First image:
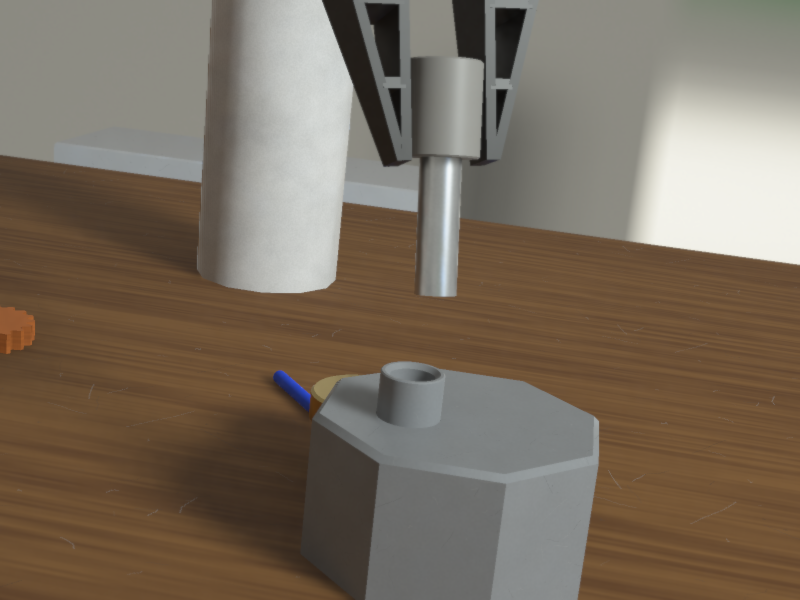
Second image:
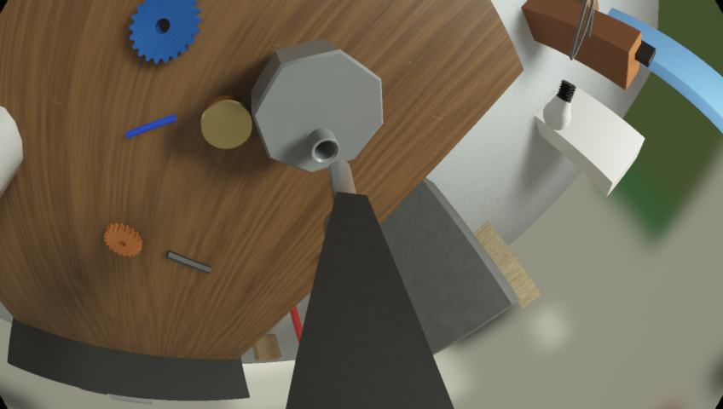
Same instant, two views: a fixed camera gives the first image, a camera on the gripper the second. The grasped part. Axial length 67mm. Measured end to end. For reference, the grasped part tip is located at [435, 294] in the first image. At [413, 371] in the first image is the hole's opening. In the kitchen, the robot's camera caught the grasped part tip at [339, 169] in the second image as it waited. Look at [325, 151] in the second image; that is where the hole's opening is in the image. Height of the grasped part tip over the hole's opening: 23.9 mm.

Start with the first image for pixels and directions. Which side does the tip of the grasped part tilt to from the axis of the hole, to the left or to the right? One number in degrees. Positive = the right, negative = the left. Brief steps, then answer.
Tip at [435, 294]
50 mm back along its center line: [442, 120]
If it were straight, that would be at [454, 122]
The difference has a component of 12.7 px to the left
At about 3.55 px/mm, that's 12.7 / 3.55 = 3.6 mm
Its back end leans asin(3.6 / 50) = 4° that way, so its tip points to the right
Answer: 4

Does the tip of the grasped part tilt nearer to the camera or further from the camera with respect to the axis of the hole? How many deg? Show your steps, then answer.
If it were straight, the grasped part would be seen about 75° from end-on
It's seen about 86° from end-on
Its back end leans 86 - 75 = 11° further from the camera, so its tip points nearer to the camera
Answer: 11° nearer

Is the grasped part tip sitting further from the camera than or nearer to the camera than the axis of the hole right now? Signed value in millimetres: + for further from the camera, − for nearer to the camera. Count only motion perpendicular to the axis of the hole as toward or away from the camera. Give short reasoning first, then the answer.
The first image: tip at [435, 294], hole at [413, 371]
The second image: tip at [339, 169], hole at [325, 151]
Let g be the gap along the axis, d the offset away from the first image's camera, and s the offset to the right in the first image
s ≈ 3.9 mm
In the first image it looks 22.7 mm out along the axis: 0.95 g + 0.32 d = 22.7
In the second image it looks 12.0 mm out along the axis: 0.6 g - 0.61 d - 0.53 s = 12.0
Solving: g = 23.8 mm, d = 0.3 mm
Answer: 0.3

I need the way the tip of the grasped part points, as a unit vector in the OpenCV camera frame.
[-0.04, 1.00, 0.07]

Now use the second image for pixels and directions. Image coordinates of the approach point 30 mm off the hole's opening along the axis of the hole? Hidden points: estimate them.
[339, 181]

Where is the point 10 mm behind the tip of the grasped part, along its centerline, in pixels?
[341, 180]

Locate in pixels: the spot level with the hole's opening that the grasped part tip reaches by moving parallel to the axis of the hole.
[327, 146]

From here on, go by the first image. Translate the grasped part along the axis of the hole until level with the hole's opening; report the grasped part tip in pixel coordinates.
[426, 372]
